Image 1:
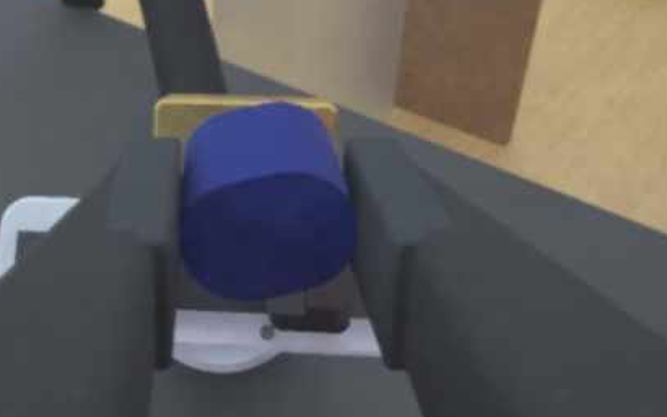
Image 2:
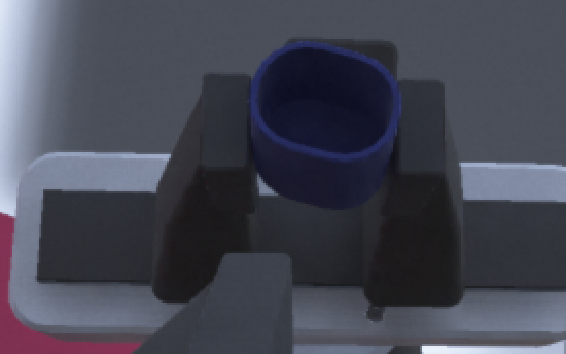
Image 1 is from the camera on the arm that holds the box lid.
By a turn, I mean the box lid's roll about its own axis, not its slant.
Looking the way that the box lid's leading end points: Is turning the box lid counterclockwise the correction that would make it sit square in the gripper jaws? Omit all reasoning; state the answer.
No
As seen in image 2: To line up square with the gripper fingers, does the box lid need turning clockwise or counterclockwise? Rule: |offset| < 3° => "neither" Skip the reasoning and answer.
Counterclockwise
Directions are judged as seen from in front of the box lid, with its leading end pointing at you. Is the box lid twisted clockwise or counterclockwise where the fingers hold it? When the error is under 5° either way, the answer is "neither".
Clockwise
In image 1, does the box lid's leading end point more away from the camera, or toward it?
Away
